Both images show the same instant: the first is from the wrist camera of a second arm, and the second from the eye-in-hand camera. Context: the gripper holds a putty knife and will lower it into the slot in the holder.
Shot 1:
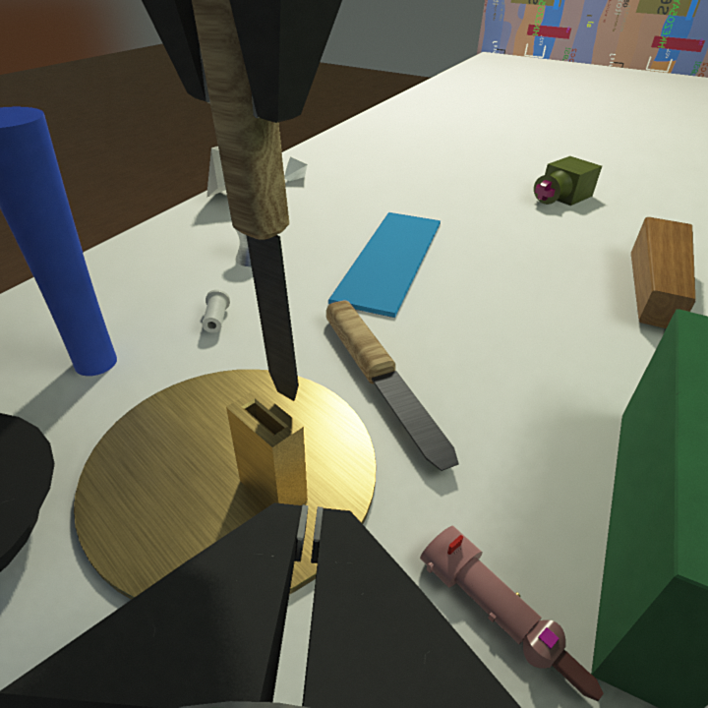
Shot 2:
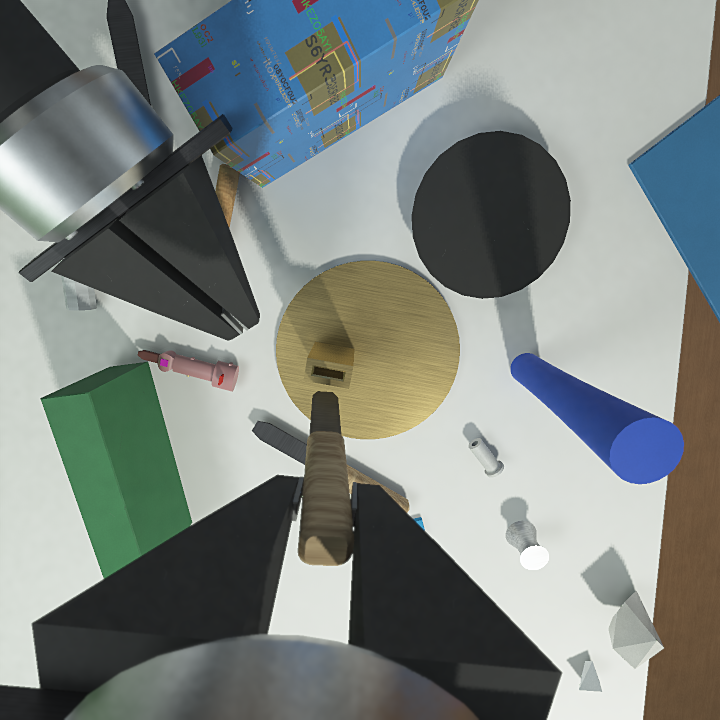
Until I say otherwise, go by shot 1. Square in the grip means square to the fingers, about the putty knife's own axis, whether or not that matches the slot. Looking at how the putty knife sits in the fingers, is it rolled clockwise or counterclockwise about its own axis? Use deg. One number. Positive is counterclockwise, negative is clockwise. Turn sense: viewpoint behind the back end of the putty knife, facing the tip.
0
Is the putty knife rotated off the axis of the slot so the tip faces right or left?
Right
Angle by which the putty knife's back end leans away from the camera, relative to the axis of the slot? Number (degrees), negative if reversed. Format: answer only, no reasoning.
4
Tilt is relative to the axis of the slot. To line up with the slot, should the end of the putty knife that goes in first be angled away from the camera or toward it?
away
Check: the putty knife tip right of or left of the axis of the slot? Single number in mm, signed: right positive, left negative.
8.3
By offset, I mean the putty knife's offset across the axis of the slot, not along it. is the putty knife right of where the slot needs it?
yes
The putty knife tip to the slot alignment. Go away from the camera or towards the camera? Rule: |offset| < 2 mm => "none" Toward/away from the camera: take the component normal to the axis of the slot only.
Towards
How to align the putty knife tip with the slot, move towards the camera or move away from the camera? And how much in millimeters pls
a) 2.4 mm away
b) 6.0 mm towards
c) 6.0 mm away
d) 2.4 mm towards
b
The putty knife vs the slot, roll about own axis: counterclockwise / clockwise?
Counterclockwise
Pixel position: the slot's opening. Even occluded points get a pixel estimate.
(264, 416)
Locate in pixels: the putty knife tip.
(286, 396)
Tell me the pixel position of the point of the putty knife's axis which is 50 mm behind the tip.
(267, 268)
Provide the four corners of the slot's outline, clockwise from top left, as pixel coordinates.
(244, 407), (254, 400), (284, 426), (274, 433)
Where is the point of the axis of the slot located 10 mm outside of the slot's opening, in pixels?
(261, 395)
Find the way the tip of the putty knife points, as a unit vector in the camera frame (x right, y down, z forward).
[0.04, 0.81, 0.59]
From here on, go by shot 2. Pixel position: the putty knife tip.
(325, 392)
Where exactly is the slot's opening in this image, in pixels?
(328, 373)
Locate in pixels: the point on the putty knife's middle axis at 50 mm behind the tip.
(325, 431)
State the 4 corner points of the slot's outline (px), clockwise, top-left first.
(313, 366), (344, 372), (342, 380), (312, 374)
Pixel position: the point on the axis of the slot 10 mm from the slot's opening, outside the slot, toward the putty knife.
(326, 378)
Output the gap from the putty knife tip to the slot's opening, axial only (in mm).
2.7 mm
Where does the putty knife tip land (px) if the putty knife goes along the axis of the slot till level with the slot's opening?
(325, 390)
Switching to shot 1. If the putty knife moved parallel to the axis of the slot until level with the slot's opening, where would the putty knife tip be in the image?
(286, 401)
